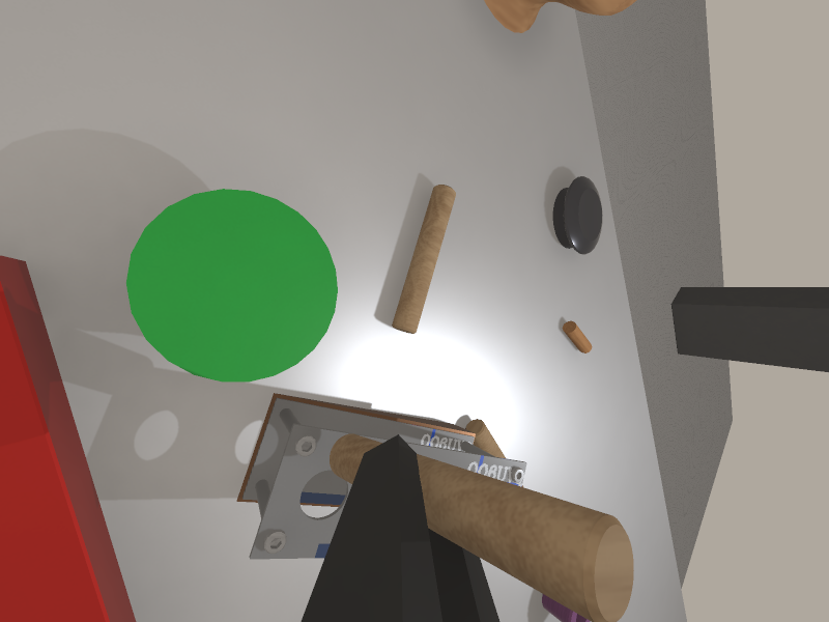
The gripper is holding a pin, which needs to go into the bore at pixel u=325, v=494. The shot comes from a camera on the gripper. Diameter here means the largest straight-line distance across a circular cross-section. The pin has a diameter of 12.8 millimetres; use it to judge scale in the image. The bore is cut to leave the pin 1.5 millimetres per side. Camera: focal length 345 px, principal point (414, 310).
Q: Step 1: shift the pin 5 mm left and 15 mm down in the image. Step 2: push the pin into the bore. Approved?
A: No. Swing the pin's rear end 8° left and 8° down in the image, pivoting on its tip. Then make that move, and slide it straight in.

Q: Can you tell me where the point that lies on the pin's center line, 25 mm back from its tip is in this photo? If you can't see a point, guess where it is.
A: (391, 474)

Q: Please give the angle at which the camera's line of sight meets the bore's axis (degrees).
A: 31

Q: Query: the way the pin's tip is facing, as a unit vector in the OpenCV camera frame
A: [-0.60, 0.14, 0.79]

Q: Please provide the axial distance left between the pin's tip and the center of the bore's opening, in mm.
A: 8

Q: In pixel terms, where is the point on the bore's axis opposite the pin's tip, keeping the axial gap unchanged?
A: (332, 507)

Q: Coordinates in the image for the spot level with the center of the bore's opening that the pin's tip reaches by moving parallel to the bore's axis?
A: (339, 445)
